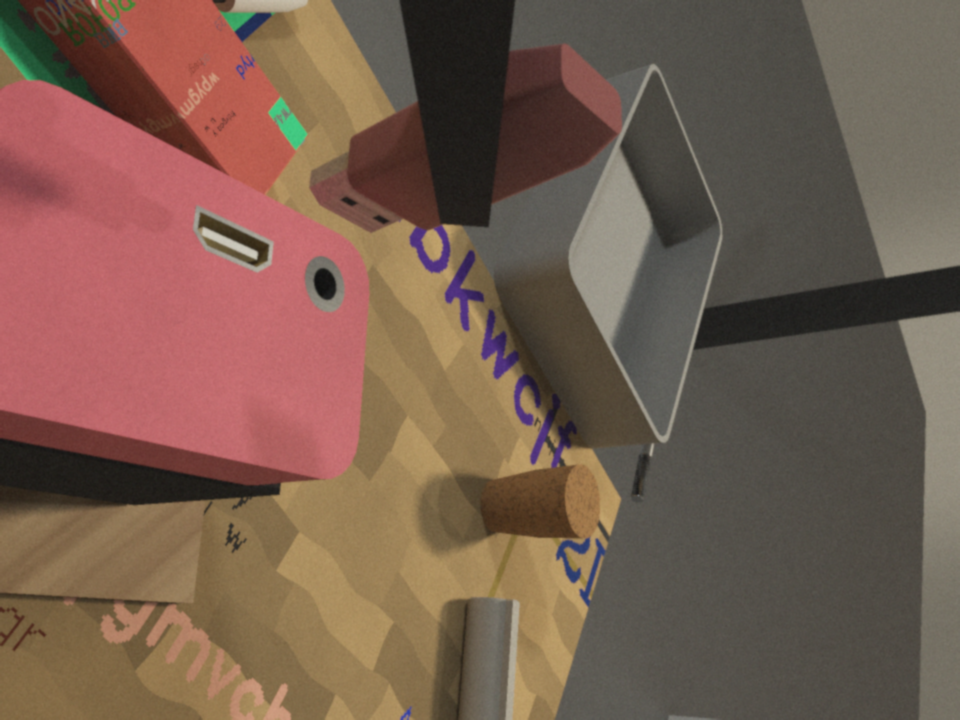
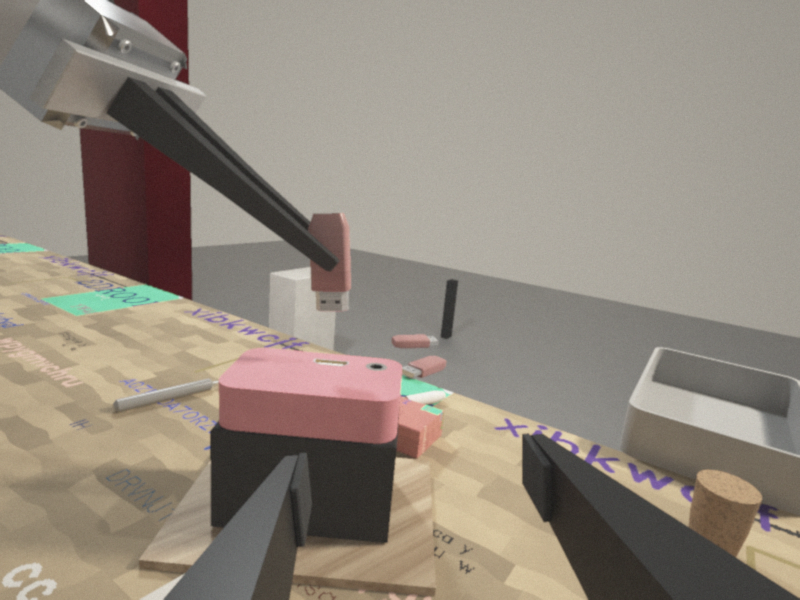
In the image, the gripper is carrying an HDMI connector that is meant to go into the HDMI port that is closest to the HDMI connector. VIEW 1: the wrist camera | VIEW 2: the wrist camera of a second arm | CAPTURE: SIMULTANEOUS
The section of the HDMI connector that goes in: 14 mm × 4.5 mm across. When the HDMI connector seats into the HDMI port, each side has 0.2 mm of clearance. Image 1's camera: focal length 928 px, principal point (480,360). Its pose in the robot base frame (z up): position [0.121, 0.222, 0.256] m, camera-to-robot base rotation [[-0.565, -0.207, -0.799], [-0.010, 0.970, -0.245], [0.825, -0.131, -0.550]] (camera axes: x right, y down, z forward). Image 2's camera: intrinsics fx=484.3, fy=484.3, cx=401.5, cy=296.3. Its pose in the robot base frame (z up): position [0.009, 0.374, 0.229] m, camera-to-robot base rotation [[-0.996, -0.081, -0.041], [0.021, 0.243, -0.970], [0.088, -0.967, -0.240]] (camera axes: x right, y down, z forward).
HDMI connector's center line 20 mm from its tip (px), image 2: (330,265)
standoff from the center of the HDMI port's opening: 24.4 mm
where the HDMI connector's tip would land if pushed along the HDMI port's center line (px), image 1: (230,240)
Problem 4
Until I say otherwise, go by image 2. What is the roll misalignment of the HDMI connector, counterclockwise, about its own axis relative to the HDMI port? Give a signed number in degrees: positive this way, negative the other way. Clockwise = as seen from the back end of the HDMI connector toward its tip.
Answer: -3.9
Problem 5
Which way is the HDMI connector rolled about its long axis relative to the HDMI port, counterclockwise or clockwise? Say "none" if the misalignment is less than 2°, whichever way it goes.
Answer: clockwise
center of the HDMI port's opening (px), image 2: (330,362)
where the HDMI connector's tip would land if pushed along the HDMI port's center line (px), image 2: (329,362)
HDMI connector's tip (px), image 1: (346,206)
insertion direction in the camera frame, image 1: [-0.82, 0.13, 0.55]
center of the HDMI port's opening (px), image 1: (234,242)
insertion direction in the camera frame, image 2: [-0.09, 0.97, 0.24]
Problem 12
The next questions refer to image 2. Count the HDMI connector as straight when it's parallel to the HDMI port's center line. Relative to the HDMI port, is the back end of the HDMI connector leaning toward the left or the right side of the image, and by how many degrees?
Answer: Toward the left side, 5.1 degrees
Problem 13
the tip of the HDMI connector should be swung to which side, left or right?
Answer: left
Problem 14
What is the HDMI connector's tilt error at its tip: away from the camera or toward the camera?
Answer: The tip is off by 4.7° toward the camera.
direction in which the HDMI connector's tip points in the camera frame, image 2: [0.01, 0.99, 0.17]
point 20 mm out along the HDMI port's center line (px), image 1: (326,215)
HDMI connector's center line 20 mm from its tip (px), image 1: (450,157)
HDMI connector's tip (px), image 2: (332,310)
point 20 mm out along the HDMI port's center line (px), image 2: (333,320)
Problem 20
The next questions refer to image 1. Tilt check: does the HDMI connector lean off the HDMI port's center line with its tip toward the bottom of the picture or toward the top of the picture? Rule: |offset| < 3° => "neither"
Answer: down
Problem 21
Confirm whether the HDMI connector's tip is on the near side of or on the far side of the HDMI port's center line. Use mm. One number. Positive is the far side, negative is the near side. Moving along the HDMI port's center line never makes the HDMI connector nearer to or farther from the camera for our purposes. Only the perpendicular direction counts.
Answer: -0.6
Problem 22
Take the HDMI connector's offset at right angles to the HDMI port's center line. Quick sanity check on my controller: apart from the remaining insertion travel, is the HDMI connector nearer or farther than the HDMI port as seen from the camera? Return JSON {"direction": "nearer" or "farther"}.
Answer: {"direction": "nearer"}
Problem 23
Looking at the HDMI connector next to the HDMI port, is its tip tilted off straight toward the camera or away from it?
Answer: Its tip is tilted off away from the camera.
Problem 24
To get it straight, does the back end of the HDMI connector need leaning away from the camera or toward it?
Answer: Away from the camera
